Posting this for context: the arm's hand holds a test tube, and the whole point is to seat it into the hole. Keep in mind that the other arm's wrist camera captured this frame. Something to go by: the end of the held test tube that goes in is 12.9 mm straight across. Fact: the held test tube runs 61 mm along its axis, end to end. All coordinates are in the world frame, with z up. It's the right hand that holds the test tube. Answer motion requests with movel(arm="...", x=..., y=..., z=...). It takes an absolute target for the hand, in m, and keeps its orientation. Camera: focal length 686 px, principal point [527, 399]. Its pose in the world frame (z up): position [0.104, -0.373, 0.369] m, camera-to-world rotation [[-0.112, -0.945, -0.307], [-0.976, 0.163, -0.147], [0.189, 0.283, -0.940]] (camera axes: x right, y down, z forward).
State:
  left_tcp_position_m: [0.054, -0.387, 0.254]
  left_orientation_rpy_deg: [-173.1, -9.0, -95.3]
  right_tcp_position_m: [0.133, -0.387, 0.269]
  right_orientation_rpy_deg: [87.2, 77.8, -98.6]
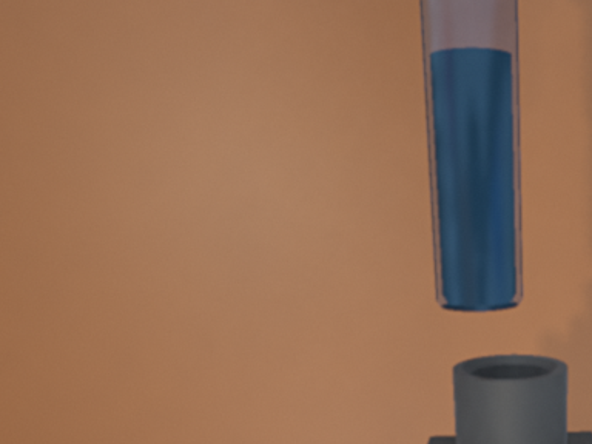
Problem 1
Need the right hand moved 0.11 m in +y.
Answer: movel(arm="right", x=0.133, y=-0.277, z=0.269)
